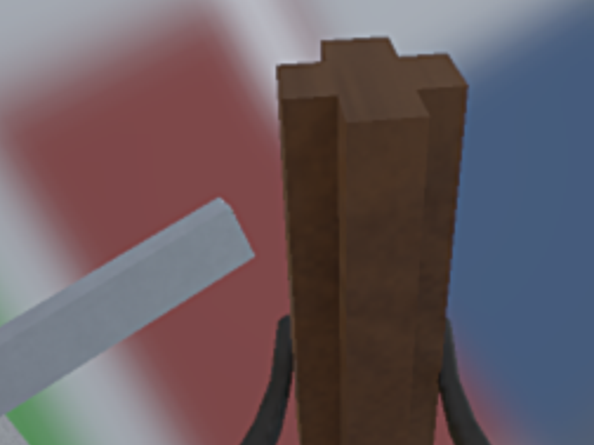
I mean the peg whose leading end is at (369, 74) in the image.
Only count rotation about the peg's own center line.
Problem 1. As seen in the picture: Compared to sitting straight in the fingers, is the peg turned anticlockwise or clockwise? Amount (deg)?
anticlockwise, 10°
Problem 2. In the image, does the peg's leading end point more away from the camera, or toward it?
toward
